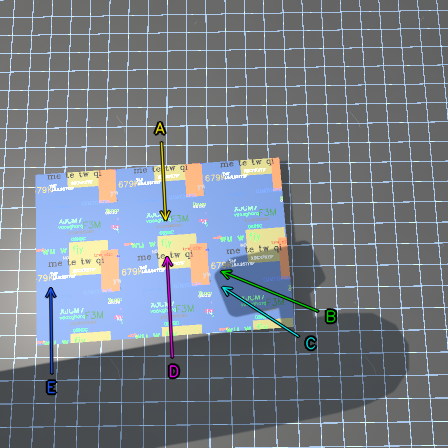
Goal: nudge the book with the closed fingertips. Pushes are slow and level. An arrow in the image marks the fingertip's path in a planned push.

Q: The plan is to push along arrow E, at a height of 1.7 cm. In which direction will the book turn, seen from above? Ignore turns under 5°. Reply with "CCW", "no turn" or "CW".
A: CW
